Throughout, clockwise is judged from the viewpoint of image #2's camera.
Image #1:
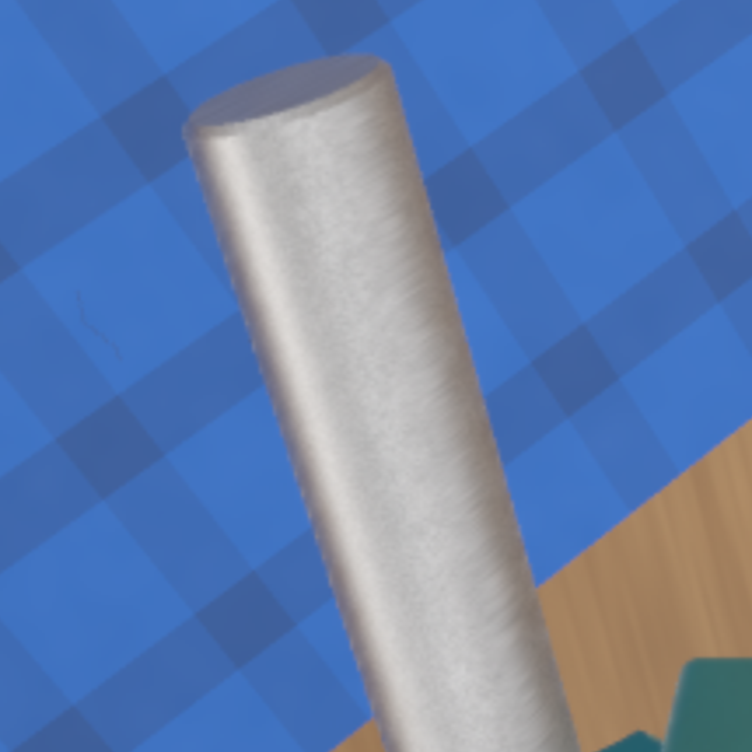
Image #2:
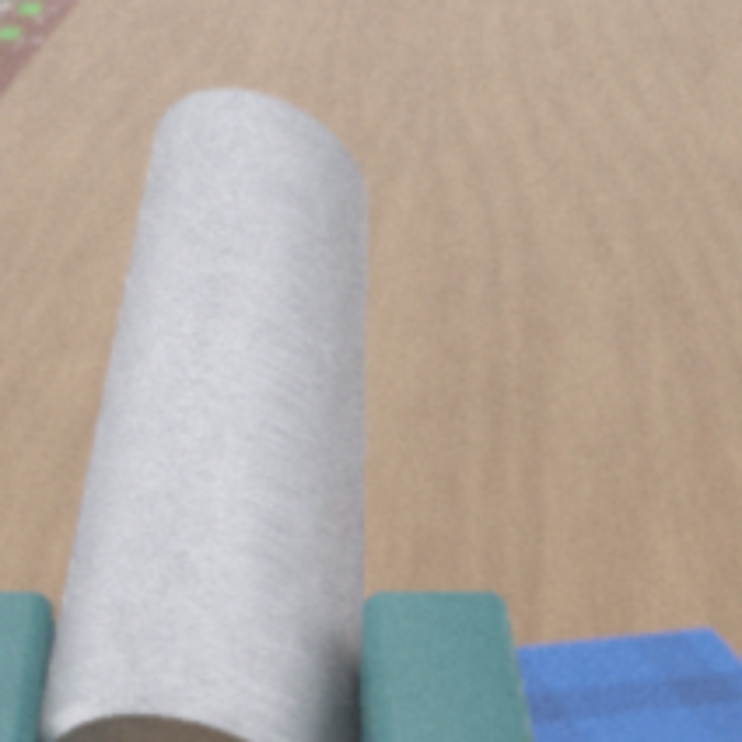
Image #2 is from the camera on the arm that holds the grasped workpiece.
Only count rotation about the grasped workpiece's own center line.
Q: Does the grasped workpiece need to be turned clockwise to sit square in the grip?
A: No
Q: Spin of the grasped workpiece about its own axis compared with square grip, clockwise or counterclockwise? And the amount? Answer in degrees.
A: 30° clockwise
